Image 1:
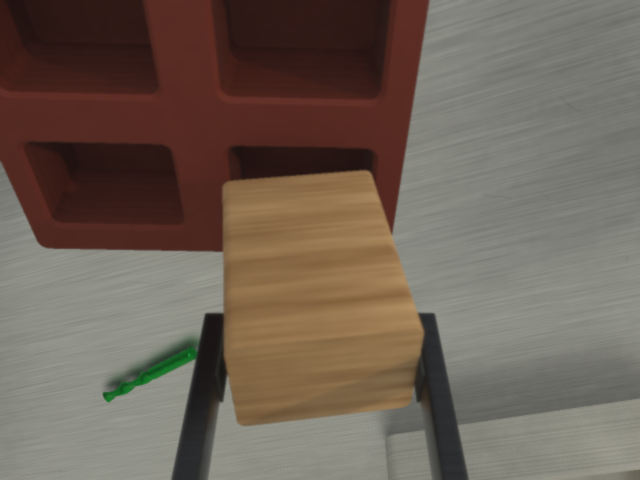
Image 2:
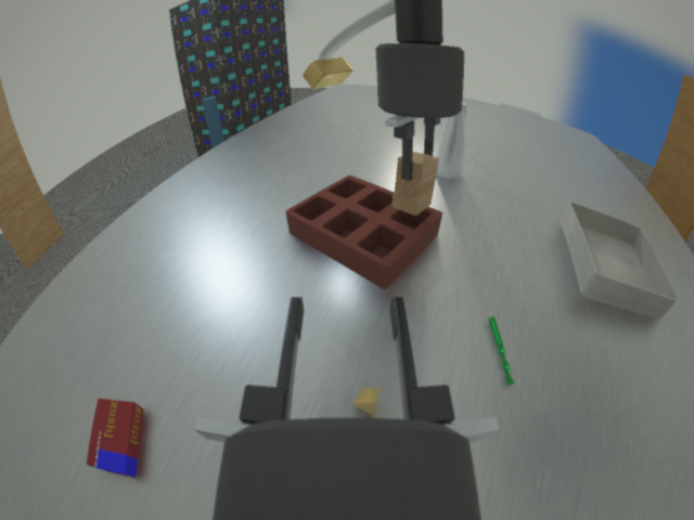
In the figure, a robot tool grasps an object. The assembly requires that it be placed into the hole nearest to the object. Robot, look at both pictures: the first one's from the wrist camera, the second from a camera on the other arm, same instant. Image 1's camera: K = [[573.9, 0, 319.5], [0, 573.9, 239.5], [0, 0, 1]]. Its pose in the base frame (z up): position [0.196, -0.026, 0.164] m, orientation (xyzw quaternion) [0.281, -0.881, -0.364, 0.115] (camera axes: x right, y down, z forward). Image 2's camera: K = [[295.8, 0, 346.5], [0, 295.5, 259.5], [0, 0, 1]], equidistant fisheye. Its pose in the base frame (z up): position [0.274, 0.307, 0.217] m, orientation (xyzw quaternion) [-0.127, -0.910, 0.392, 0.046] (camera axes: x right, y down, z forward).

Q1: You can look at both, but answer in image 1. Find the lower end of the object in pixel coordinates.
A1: (299, 217)
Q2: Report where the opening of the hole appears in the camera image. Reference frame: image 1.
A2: (300, 192)
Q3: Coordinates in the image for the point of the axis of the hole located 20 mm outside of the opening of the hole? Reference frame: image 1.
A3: (298, 239)
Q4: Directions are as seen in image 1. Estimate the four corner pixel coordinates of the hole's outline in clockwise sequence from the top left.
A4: (225, 148), (374, 151), (365, 231), (234, 228)
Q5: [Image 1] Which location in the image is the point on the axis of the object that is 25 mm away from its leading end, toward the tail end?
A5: (309, 281)
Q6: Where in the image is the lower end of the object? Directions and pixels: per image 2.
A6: (412, 205)
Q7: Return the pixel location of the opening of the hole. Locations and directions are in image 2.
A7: (411, 214)
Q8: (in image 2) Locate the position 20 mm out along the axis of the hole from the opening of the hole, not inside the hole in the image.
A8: (413, 199)
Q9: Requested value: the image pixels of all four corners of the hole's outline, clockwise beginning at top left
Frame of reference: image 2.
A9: (389, 217), (409, 202), (432, 212), (414, 229)
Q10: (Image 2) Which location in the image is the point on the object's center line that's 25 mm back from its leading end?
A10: (415, 184)
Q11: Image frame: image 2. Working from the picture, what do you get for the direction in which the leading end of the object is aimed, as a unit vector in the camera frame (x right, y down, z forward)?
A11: [-0.04, 0.81, 0.59]
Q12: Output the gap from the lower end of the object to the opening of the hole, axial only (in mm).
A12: 12.4
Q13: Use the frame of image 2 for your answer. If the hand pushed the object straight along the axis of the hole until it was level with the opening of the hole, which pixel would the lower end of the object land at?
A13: (410, 214)
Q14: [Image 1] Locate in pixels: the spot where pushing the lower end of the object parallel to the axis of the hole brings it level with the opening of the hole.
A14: (300, 189)
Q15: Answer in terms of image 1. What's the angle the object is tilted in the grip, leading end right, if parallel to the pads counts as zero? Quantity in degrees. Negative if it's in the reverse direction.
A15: -7.4
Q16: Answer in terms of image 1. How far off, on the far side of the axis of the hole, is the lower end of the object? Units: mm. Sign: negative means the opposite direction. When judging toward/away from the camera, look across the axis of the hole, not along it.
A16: -1.2
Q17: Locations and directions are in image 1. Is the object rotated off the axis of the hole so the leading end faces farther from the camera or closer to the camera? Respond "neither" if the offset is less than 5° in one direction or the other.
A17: neither
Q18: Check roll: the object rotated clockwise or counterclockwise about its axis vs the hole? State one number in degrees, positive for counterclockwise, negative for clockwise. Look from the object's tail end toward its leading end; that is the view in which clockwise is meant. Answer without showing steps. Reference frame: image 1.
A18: +1.4
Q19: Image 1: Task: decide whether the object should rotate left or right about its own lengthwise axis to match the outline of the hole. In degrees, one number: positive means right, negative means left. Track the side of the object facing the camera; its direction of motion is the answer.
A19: +1.4
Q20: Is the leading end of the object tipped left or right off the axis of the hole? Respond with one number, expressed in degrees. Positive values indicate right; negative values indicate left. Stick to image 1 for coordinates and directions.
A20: -7.4
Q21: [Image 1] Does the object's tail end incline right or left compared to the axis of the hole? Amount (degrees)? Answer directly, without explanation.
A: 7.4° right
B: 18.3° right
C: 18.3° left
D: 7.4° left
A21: A
